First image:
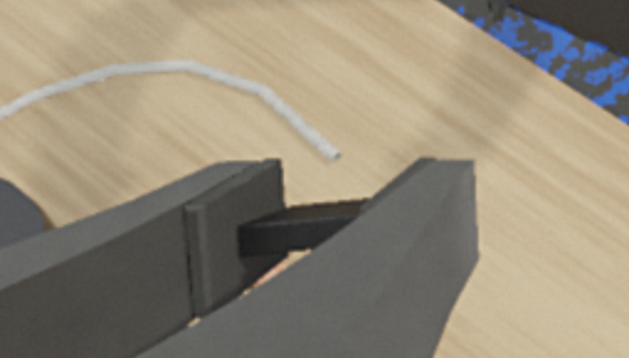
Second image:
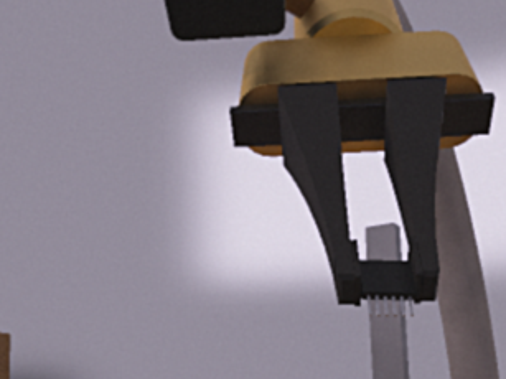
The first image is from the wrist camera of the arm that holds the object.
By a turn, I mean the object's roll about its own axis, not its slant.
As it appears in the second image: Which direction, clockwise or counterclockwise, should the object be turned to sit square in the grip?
Counterclockwise

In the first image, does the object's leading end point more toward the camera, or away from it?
Away

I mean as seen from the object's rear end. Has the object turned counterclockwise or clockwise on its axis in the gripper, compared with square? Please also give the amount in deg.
5.1° counterclockwise
